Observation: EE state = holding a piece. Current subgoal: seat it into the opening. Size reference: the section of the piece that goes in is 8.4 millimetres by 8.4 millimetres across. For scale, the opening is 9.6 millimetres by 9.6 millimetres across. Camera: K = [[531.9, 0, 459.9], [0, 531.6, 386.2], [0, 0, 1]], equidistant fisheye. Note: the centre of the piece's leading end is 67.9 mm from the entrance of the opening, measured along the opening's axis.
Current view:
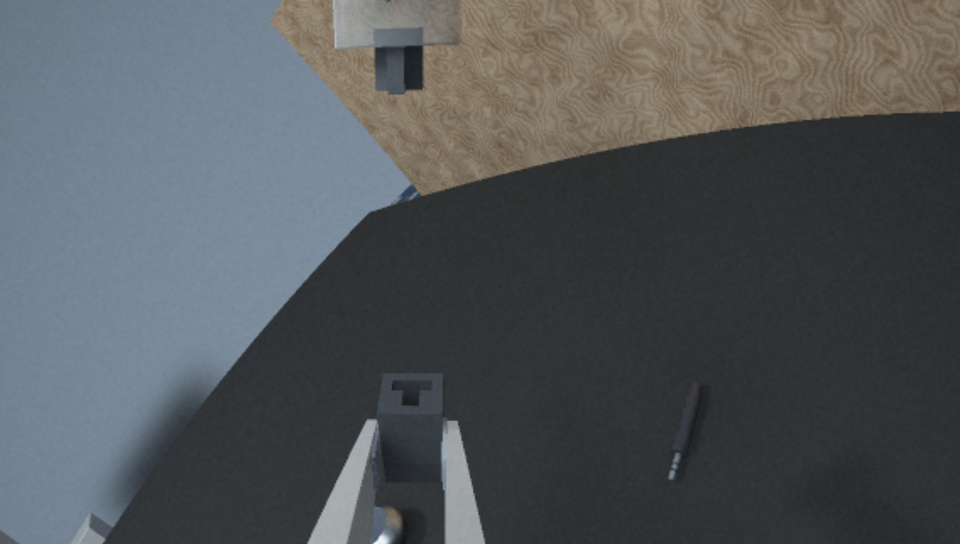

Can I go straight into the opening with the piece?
Yes. It's lined up and straight, so push it straight in.
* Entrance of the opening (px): x=411, y=392
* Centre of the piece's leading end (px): x=398, y=91
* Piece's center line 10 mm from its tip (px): x=397, y=36
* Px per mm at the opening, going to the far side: 2.7
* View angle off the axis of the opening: 50 degrees
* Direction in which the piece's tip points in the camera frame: [-0.01, 0.77, 0.63]
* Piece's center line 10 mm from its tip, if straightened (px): x=397, y=36
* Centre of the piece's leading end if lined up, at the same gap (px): x=398, y=91
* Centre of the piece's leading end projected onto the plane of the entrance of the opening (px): x=411, y=392
